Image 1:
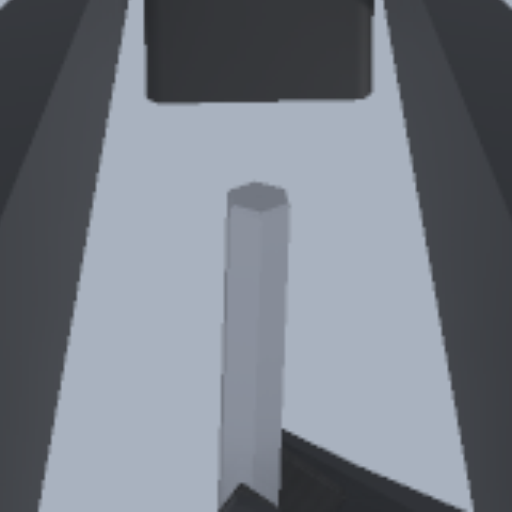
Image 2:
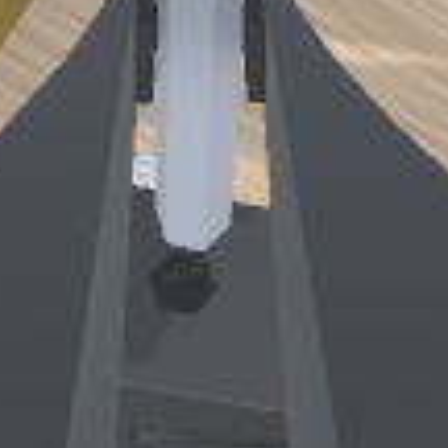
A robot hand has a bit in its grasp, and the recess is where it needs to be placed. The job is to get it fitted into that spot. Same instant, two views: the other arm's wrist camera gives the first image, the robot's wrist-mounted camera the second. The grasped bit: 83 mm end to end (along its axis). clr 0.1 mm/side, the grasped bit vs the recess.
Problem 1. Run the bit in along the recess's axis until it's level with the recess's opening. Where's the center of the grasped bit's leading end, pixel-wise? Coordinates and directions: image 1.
(257, 49)
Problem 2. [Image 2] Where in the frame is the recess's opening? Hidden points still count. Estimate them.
(183, 282)
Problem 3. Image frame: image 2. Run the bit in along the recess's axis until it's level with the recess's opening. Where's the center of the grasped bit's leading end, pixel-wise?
(193, 292)
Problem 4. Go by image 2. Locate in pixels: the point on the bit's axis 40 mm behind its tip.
(198, 36)
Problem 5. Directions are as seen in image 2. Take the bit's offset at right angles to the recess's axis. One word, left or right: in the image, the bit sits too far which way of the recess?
right
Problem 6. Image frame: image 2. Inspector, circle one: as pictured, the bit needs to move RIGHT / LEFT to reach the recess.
Left
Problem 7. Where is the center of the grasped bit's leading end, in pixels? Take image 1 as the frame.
(258, 196)
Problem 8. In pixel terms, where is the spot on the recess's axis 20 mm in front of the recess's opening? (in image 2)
(181, 215)
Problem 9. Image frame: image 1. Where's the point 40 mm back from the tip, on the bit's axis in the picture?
(249, 456)
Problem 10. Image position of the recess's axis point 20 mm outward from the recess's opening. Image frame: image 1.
(249, 179)
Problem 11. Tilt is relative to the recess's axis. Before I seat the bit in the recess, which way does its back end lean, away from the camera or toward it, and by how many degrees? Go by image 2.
Away from the camera, by 2 degrees.
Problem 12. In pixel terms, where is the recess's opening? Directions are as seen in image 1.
(248, 44)
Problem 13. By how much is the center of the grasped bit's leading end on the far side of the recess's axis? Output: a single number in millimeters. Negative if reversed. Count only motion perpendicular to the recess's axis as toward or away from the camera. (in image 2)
-1.5
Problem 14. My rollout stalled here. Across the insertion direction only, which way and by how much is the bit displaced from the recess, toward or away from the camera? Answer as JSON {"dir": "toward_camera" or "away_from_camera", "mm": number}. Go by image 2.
{"dir": "toward_camera", "mm": 1.5}
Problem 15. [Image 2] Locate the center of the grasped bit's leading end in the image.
(192, 219)
